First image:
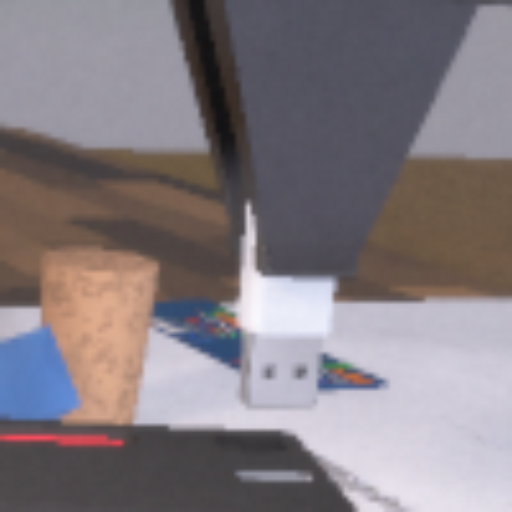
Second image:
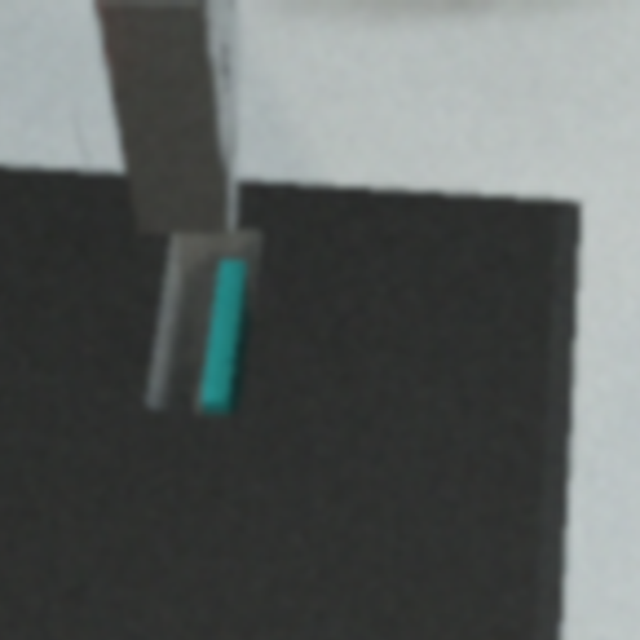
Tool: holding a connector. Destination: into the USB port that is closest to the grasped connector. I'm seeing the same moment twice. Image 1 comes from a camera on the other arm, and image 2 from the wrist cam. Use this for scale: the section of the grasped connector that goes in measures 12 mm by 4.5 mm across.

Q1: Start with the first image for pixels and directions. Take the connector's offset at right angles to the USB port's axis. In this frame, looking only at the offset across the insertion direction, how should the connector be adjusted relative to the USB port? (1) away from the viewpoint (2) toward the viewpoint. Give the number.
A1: 1
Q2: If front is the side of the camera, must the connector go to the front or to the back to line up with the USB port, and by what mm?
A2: To the back, 1 mm.
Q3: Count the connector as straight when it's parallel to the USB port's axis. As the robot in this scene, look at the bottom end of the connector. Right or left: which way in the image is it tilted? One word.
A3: right
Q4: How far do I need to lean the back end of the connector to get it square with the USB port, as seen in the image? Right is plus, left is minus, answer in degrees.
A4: 2°
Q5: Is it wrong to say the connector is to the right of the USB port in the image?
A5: Yes
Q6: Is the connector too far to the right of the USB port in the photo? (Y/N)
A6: N
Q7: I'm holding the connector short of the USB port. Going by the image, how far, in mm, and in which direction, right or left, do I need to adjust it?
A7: 1 mm, right
